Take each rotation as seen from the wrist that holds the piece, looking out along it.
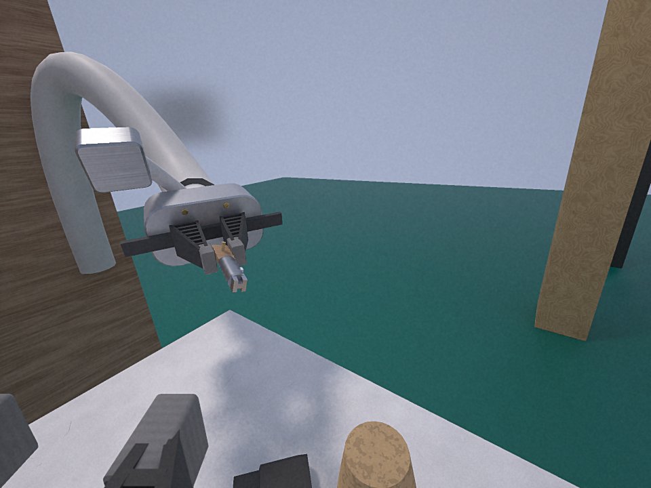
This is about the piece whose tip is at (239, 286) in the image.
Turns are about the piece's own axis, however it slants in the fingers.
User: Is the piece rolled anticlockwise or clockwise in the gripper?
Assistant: anticlockwise
